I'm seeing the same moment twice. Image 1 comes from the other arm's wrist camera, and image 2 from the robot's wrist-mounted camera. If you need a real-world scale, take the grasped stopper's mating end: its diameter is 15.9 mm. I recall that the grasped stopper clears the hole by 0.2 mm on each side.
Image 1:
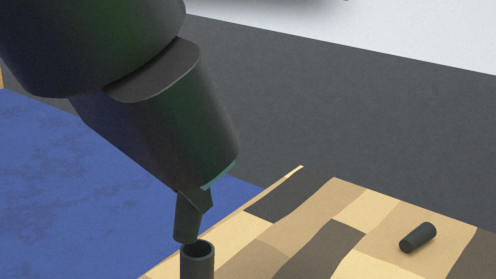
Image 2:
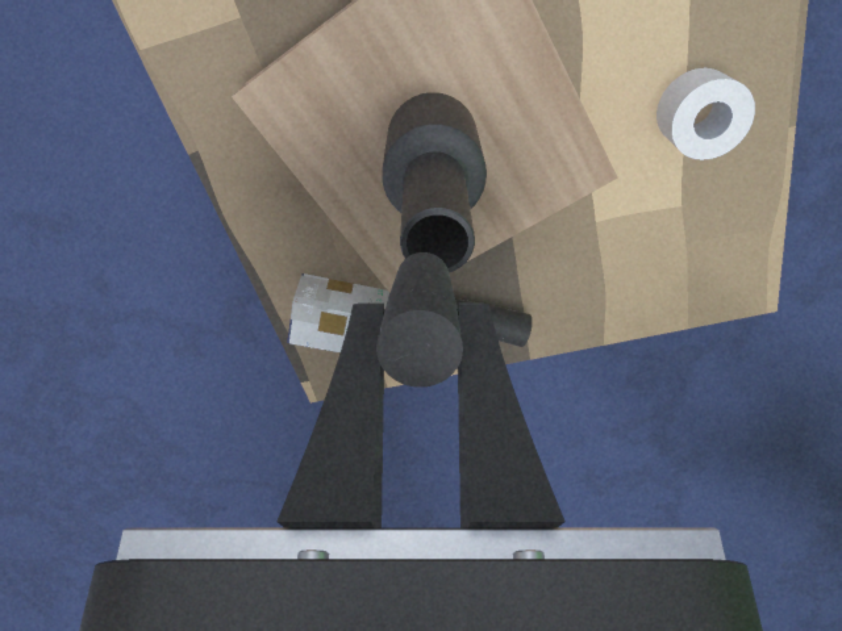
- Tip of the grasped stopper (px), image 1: (184, 238)
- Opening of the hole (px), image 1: (197, 248)
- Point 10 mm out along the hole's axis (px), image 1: (197, 233)
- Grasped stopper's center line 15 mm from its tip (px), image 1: (188, 213)
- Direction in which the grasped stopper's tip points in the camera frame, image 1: [-0.18, 0.94, 0.28]
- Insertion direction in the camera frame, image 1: [-0.05, 0.91, 0.41]
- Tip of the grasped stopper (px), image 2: (423, 277)
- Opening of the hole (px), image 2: (437, 243)
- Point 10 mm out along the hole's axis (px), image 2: (438, 261)
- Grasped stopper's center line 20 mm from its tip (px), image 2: (421, 307)
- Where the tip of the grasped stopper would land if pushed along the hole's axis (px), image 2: (423, 263)
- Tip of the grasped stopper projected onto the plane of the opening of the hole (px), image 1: (184, 249)
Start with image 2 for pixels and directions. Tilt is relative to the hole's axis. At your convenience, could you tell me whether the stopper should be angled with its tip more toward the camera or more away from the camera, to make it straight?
Toward
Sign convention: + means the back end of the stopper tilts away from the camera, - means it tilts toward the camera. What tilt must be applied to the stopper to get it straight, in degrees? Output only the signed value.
+11.1
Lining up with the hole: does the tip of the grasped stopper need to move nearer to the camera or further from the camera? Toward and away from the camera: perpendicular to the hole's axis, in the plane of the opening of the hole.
Nearer
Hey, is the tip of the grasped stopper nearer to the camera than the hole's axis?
No
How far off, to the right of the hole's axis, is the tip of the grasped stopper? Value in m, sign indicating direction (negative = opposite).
-0.004
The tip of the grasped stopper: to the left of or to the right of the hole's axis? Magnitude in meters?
0.004 m left
